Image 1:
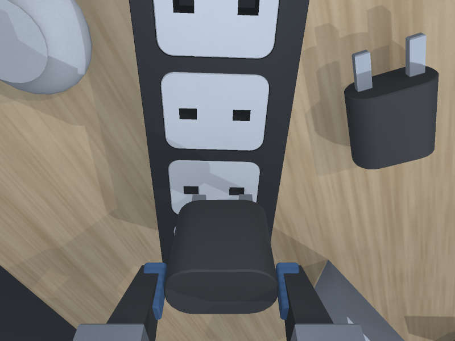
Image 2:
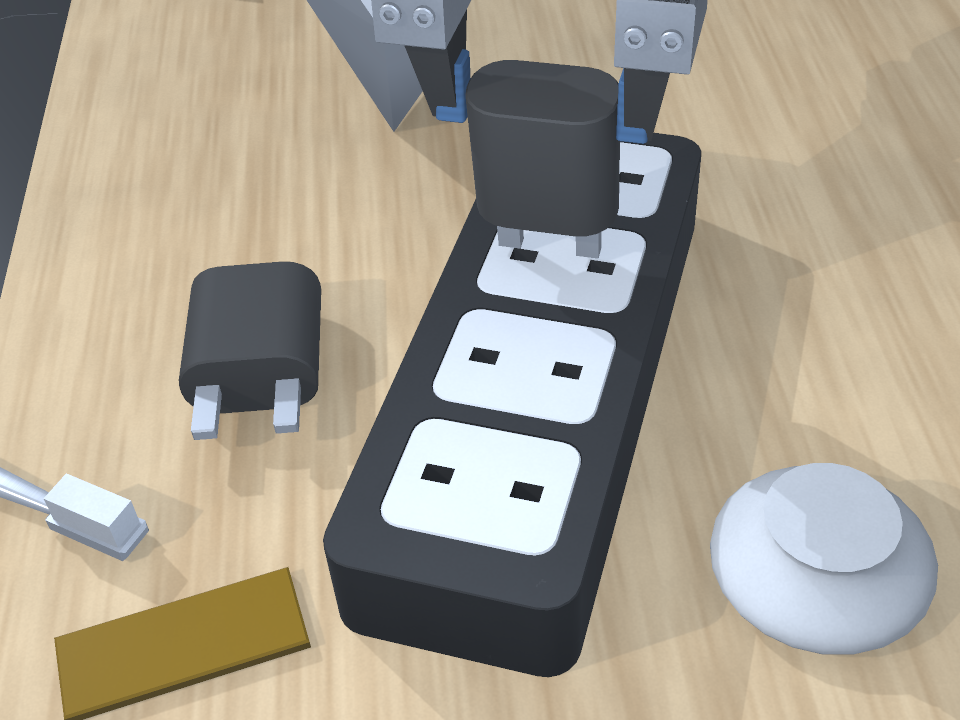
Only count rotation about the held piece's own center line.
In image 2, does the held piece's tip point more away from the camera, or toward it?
Away
